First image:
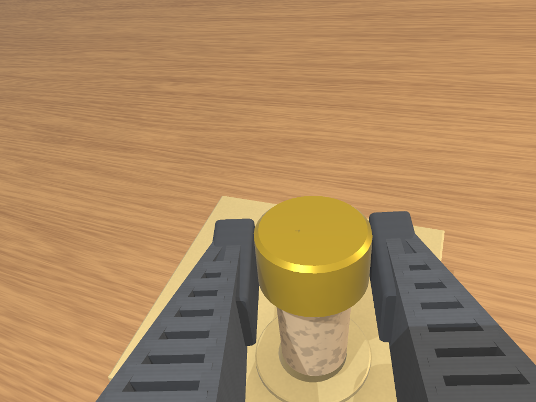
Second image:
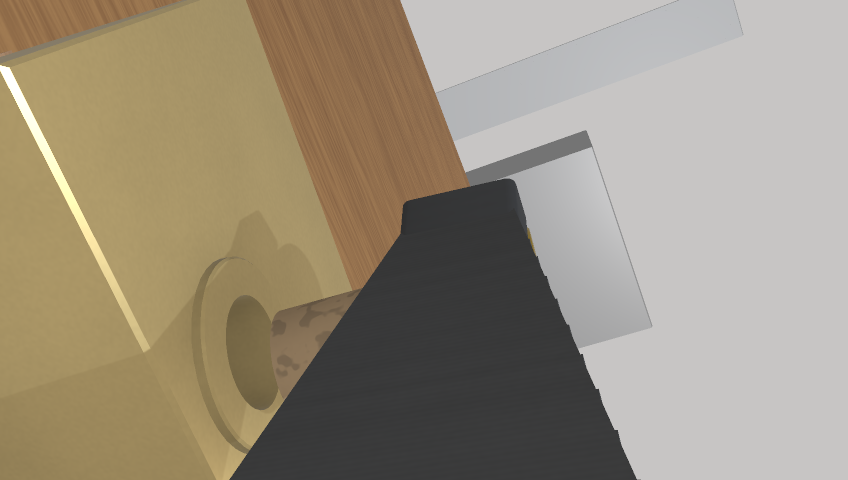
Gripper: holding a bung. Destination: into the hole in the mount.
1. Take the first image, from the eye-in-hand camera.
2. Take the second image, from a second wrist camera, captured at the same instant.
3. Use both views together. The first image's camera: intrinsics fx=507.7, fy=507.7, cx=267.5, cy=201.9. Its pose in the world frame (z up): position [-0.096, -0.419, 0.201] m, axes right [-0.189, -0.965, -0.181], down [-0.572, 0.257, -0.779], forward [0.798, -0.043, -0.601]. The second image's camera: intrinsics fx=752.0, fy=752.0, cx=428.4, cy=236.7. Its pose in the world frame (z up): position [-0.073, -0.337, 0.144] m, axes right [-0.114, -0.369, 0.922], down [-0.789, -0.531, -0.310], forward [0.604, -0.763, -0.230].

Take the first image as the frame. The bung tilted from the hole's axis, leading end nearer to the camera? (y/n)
Yes
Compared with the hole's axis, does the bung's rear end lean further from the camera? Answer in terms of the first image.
Yes
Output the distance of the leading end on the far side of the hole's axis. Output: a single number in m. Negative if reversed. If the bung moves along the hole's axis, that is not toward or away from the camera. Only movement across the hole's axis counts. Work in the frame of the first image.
-0.0035
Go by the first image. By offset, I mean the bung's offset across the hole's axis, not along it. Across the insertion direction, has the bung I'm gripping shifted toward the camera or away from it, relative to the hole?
It has shifted toward the camera.
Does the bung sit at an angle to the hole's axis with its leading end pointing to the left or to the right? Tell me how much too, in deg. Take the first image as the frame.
Left, 1°
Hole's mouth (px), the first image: [312, 351]
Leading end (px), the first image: [314, 347]
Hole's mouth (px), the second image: [254, 351]
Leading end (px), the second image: [292, 362]
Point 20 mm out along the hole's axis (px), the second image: [376, 326]
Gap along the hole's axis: 0.0067 m
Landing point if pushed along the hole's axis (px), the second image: [252, 371]
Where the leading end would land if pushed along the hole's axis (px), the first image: [314, 362]
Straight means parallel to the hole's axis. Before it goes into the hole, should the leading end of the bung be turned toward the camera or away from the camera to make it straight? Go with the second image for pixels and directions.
away
